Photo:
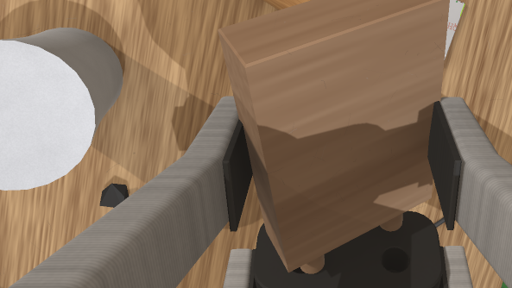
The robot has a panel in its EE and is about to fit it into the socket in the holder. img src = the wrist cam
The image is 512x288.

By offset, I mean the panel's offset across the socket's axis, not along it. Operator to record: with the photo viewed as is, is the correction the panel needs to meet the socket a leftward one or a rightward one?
Leftward
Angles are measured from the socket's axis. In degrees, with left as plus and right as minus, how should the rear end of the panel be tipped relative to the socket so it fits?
-3.0°
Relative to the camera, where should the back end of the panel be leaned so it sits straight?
Toward the camera
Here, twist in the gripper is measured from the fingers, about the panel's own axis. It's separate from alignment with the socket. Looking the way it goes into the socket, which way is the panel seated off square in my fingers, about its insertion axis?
Counterclockwise
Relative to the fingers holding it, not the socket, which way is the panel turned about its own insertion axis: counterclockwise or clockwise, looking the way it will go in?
Counterclockwise
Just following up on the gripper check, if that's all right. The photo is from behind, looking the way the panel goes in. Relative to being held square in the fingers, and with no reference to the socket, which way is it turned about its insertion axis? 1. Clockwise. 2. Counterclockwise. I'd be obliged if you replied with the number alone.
2
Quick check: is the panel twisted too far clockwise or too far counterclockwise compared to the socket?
counterclockwise
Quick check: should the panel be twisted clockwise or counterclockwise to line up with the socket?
clockwise
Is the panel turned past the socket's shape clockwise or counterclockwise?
counterclockwise
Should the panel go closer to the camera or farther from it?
Closer
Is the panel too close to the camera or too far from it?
Too far
